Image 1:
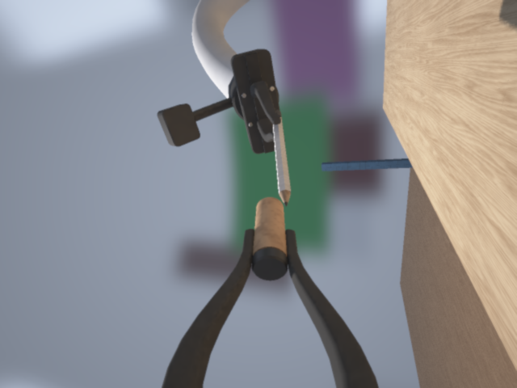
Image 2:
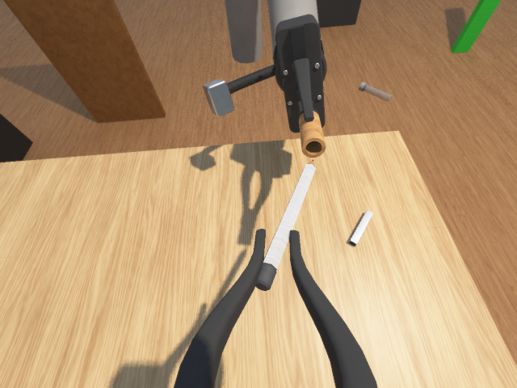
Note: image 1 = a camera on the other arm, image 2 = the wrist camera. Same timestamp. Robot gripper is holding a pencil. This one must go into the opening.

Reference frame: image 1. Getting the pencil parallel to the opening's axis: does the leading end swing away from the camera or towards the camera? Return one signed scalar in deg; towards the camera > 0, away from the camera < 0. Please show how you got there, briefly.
Leading end at (286, 206)
50 mm back along its center line: (280, 154)
If it were straight, that would be at (283, 170)
The difference has a component of 17.6 px towards the camera
At about 1.15 px/mm, that's 17.6 / 1.15 = 15.3 mm
Its back end leans asin(15.3 / 50) = 18° that way, so its leading end points away from the camera
So: 18

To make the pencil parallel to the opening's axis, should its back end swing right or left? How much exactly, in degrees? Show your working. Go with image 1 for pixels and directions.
Leading end at (286, 206)
50 mm back along its center line: (280, 154)
If it were straight, that would be at (283, 170)
The difference has a component of 1.9 px left
At about 1.27 px/mm, that's 1.9 / 1.27 = 1.5 mm
Its back end leans asin(1.5 / 50) = 2° that way, so its leading end points right
So: right, 2 degrees
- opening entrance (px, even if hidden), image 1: (269, 208)
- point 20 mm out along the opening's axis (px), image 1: (270, 191)
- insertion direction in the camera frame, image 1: [-0.05, 0.53, -0.85]
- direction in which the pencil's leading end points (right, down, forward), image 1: [0.01, 0.76, -0.65]
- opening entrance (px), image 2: (313, 148)
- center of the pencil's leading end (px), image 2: (313, 160)
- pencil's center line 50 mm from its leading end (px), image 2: (294, 204)
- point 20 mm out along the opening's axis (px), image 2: (316, 164)
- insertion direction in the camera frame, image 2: [0.08, -0.67, 0.74]
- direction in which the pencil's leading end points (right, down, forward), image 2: [0.38, -0.64, 0.67]
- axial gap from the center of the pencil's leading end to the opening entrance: 0.3 mm
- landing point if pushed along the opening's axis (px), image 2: (313, 160)
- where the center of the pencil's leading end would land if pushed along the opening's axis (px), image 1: (286, 206)

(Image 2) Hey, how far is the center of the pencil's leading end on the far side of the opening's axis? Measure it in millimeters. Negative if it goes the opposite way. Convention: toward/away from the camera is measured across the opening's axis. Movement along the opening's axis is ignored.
10.4

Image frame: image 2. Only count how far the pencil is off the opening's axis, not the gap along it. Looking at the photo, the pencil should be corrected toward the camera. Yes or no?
Yes
